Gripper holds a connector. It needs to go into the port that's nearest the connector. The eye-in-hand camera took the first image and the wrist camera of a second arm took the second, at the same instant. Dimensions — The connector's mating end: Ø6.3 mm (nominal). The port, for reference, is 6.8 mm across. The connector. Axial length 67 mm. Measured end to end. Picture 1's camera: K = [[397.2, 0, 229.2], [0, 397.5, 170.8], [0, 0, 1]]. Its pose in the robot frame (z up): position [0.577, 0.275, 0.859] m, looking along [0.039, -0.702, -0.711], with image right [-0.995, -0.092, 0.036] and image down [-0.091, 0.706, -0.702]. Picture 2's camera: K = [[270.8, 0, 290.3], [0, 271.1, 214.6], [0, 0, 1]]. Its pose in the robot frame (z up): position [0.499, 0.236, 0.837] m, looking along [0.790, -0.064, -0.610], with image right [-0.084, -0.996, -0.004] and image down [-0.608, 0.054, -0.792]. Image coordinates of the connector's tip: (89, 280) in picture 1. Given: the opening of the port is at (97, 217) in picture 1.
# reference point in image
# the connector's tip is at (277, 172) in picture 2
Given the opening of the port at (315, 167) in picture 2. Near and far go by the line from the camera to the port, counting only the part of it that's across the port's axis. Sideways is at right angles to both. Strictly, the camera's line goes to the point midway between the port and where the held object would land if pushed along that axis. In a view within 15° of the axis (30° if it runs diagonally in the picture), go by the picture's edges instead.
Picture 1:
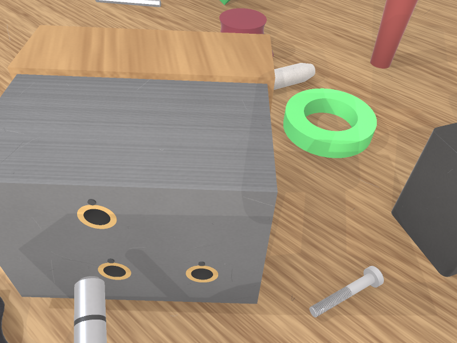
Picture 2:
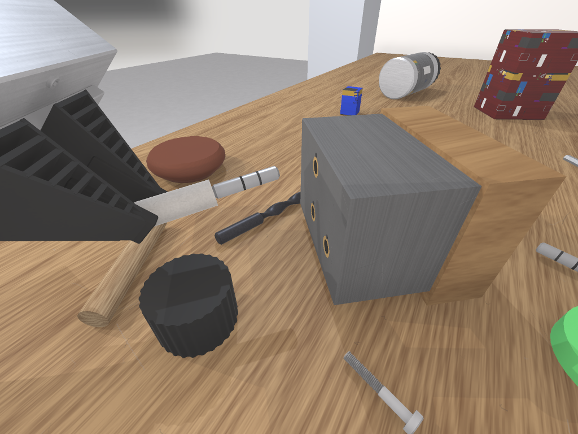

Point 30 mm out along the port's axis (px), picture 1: (60, 333)
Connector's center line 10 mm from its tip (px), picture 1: (90, 325)
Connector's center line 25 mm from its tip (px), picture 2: (224, 188)
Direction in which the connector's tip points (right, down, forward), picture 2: [0.91, -0.33, 0.24]
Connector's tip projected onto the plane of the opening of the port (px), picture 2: (317, 168)
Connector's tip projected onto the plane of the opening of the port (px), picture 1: (108, 215)
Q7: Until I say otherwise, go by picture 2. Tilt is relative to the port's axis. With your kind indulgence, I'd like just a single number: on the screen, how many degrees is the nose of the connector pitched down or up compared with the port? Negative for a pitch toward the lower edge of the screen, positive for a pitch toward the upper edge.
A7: +12°
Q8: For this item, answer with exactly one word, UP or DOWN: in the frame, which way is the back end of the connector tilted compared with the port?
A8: DOWN
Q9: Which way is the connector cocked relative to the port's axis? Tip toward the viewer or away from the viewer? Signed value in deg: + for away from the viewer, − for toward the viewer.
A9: 9
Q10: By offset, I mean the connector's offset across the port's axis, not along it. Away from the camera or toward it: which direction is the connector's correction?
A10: Away from the camera.
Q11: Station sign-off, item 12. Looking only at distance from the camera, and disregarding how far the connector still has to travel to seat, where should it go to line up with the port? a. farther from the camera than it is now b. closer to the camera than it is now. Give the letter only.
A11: a
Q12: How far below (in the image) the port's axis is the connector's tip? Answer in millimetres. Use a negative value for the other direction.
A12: 0.8
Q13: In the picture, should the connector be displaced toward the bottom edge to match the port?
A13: No
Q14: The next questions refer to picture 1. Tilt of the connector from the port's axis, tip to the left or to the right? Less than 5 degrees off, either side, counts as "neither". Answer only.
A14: Left
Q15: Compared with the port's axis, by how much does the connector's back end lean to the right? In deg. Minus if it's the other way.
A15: 15
